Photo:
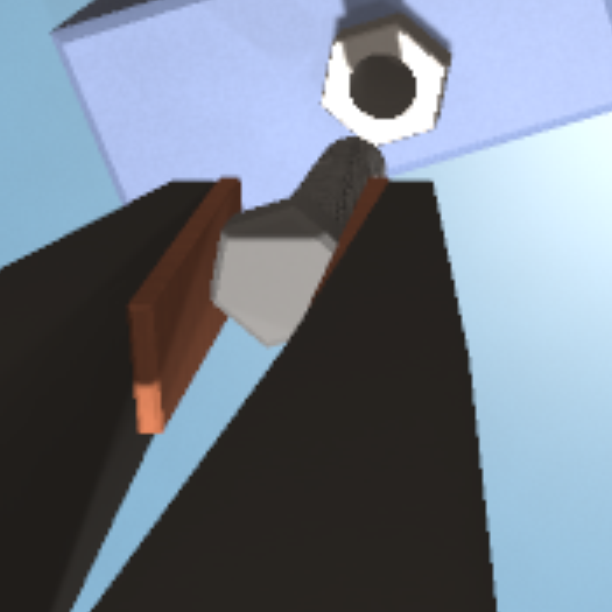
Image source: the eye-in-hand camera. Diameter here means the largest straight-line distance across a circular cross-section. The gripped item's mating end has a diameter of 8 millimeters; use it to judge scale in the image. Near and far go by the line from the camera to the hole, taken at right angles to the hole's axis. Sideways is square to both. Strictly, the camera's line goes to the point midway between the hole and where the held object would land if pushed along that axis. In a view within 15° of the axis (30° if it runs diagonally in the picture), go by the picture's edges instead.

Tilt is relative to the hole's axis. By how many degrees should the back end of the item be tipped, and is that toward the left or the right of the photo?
2°, toward the right.

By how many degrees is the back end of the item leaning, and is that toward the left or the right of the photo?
2°, toward the left.

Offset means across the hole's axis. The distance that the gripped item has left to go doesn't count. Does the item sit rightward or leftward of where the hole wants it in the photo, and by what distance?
Rightward, 1.4 mm

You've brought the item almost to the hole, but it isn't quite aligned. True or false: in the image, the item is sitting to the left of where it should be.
False

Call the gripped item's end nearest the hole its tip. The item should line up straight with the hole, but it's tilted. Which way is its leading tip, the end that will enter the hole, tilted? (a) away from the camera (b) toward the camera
a

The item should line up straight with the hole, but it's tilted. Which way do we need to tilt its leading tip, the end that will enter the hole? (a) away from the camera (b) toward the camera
b

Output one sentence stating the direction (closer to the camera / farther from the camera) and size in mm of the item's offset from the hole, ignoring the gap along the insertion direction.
The item is 2.5 mm farther from the camera.

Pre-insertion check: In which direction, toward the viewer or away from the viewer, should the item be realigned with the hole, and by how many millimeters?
Toward the viewer, 2.5 mm
